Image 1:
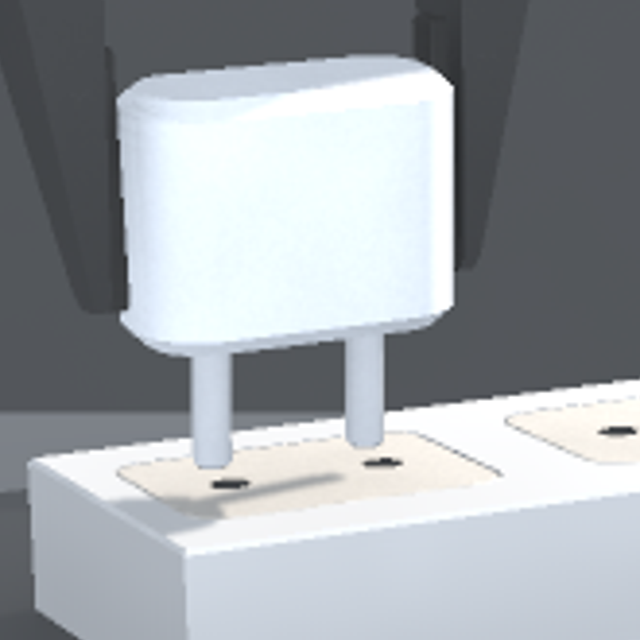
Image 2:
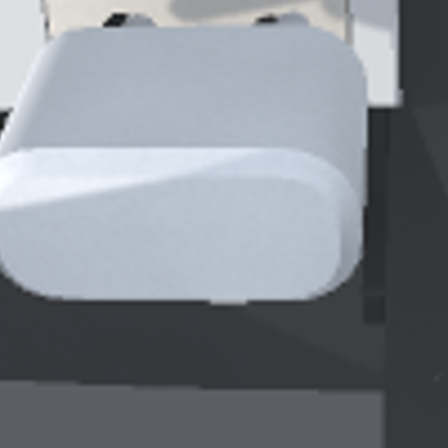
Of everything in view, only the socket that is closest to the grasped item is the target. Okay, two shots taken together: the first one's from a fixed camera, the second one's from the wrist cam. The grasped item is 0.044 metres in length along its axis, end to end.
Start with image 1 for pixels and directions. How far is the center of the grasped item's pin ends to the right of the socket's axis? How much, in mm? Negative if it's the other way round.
-2.0
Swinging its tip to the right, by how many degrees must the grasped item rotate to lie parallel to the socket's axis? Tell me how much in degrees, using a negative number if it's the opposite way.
1.7
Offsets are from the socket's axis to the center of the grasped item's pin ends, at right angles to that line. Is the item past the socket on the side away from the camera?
No
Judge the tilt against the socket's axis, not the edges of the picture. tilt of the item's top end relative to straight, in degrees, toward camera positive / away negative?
+4.1°
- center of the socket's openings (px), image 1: (307, 473)
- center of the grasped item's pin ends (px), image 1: (289, 454)
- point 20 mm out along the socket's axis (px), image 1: (300, 303)
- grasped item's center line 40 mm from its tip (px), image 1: (286, 113)
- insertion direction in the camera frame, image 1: [0.02, 0.97, 0.22]
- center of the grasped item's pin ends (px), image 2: (216, 26)
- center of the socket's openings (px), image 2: (196, 30)
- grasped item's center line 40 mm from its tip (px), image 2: (169, 215)
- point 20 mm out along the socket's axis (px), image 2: (174, 124)
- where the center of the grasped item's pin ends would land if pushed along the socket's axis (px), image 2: (219, 13)
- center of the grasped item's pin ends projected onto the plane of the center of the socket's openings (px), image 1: (290, 481)
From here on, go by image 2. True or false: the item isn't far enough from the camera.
True
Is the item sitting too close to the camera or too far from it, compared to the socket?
Too close
